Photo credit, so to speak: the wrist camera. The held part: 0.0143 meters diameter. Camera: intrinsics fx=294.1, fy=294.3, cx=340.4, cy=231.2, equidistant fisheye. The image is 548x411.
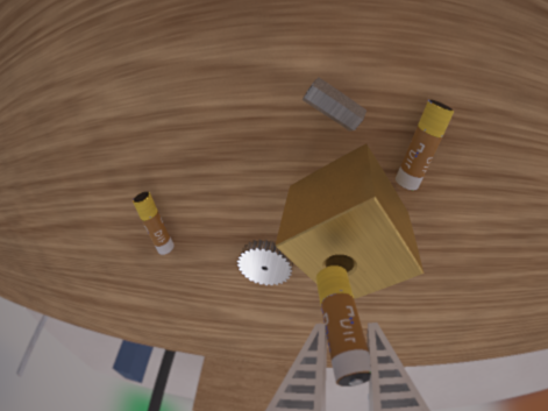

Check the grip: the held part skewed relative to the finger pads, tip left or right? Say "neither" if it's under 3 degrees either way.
left

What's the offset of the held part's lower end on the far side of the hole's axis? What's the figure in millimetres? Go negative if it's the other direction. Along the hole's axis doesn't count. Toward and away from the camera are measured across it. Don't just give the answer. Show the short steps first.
Tip at (331, 276), hole at (339, 266)
Gap along the axis ≈ 12.5 mm
Pushed straight in, it lands at (332, 256)
Its miss has a component of 10.2 px toward the camera
Scale that way ≈ 1.37 px/mm
Offset = 10.2 / 1.37 = 7.4 mm
Answer: -7.4

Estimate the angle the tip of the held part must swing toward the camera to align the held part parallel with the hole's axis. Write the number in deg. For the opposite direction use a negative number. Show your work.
If it were straight, the held part would be seen about 51° from end-on
It's seen about 50° from end-on
Its back end leans 51 - 50 = 1° toward the camera, so its tip points away from the camera
Answer: 1

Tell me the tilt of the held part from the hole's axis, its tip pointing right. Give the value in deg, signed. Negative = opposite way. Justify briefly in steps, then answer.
Tip at (331, 276)
50 mm back along its center line: (355, 380)
If it were straight, that would be at (328, 383)
The difference has a component of 27.4 px right
At about 2.83 px/mm, that's 27.4 / 2.83 = 9.7 mm
Its back end leans asin(9.7 / 50) = 11° that way, so its tip points left
Answer: -11
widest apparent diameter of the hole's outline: 30 px
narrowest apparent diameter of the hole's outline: 19 px
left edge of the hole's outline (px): (324, 266)
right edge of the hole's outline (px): (354, 266)
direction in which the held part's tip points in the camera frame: [-0.19, -0.65, 0.74]
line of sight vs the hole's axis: 49 degrees
